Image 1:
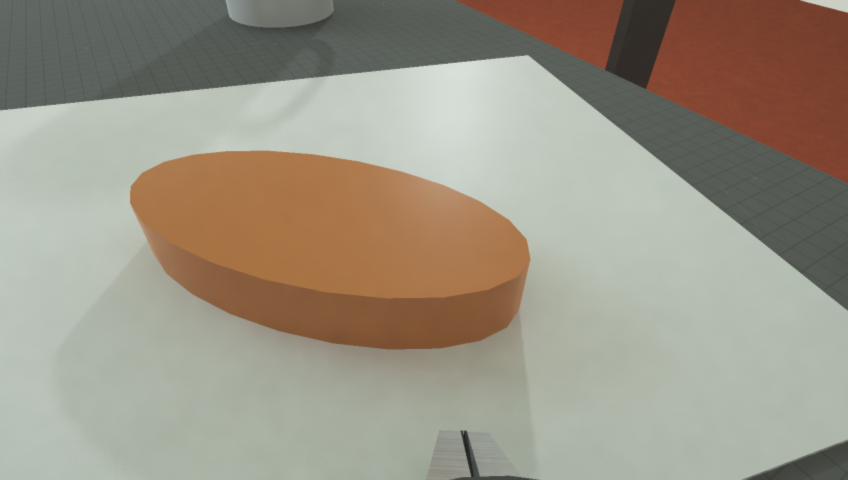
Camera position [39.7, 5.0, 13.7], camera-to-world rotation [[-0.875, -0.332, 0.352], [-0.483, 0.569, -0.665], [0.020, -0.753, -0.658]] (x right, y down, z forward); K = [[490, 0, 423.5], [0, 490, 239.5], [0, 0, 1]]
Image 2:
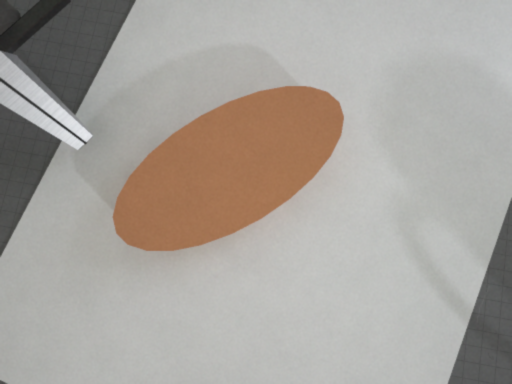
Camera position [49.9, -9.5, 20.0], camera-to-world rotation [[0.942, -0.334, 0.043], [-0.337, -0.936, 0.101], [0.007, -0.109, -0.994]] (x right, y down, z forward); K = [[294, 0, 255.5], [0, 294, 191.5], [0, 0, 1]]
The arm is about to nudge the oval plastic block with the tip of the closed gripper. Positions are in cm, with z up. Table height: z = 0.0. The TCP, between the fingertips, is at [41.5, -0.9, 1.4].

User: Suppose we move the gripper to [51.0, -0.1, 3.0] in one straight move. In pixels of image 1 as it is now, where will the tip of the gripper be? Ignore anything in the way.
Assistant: [161, 290]

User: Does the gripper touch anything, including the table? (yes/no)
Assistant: no

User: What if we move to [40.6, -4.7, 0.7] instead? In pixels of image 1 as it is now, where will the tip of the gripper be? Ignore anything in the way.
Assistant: [540, 368]

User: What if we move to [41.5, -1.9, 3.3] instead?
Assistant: [487, 375]
